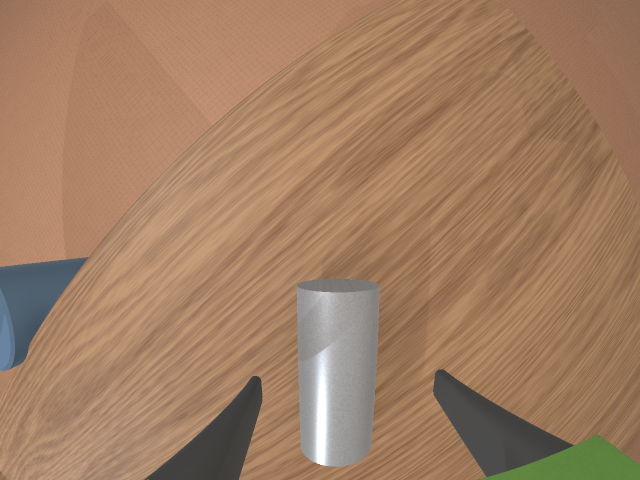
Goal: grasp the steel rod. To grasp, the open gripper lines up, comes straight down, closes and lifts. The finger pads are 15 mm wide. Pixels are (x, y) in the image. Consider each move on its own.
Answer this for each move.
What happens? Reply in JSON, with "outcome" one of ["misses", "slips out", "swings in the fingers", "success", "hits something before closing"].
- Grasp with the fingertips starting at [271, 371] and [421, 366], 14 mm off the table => {"outcome": "success"}
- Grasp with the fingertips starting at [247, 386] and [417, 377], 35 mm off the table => {"outcome": "slips out"}
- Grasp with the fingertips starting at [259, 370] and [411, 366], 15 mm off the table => {"outcome": "success"}
